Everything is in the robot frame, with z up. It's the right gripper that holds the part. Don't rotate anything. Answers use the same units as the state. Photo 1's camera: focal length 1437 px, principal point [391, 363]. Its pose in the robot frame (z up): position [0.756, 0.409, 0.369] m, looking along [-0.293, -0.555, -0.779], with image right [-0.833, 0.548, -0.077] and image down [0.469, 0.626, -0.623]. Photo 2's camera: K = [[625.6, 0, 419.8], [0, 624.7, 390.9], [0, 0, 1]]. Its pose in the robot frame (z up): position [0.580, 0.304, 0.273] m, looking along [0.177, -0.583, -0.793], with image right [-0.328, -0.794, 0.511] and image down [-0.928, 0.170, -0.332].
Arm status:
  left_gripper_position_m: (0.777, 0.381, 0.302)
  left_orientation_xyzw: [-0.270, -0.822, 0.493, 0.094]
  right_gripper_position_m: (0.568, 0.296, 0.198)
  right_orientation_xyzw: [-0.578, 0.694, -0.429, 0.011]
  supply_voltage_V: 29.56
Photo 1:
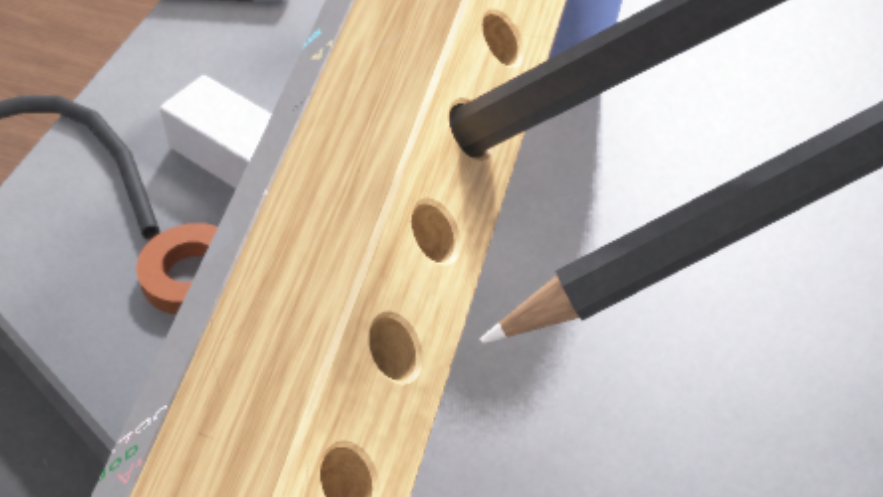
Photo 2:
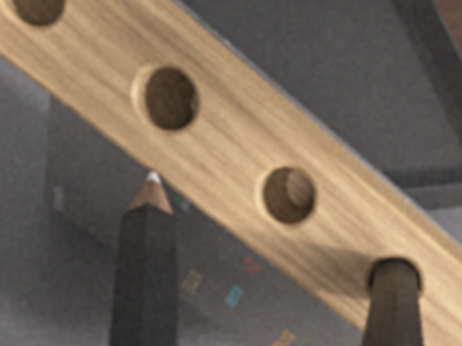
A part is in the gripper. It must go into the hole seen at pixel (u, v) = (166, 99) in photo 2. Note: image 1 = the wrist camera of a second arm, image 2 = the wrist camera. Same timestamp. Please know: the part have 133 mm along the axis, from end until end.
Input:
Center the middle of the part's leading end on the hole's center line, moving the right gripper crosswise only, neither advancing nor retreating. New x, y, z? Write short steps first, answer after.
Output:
Now at (0.568, 0.296, 0.198)
Move by (0.011, -0.001, 0.009)
x: 0.568 + 0.011 = 0.579
y: 0.296 - 0.001 = 0.295
z: 0.198 + 0.009 = 0.207
Answer: (0.579, 0.295, 0.207)
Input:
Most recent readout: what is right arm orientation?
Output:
[-0.578, 0.694, -0.429, 0.011]
